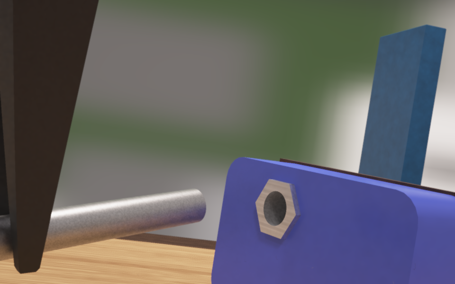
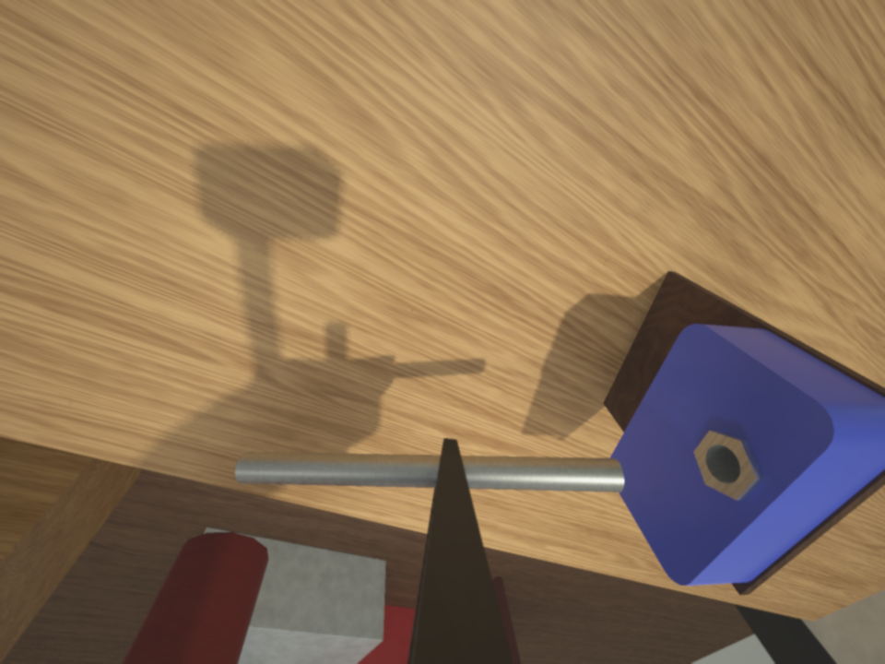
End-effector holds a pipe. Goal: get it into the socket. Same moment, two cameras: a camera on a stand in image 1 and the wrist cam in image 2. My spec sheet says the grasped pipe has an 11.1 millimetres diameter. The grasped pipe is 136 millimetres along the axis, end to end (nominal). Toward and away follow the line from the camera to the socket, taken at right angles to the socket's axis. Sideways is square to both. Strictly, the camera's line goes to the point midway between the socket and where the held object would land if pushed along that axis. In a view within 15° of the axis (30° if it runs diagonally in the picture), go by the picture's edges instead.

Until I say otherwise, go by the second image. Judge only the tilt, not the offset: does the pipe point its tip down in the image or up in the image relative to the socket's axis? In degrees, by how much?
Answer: 1° down

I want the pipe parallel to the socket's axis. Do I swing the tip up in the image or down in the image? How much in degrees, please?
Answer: 1° up

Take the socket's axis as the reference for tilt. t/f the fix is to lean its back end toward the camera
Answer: true

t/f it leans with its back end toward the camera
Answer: false

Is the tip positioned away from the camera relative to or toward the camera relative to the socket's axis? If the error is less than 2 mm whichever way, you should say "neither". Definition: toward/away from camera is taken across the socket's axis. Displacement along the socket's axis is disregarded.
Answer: Away

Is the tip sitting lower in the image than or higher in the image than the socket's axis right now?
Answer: Lower

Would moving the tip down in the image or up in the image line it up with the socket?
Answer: Up
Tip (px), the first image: (194, 205)
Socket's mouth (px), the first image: (274, 208)
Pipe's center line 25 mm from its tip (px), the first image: (131, 216)
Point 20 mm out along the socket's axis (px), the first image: (232, 205)
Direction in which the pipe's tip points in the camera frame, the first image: [0.71, -0.05, 0.70]
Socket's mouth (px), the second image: (722, 463)
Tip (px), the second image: (616, 475)
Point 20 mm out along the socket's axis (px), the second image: (673, 463)
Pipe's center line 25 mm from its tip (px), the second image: (544, 473)
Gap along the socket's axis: 39.8 mm
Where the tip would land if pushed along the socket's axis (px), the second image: (714, 474)
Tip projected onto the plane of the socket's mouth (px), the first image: (284, 210)

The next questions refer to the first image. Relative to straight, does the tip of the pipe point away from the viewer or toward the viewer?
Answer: away

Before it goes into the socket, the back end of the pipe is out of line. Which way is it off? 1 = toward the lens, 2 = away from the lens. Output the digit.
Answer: 1
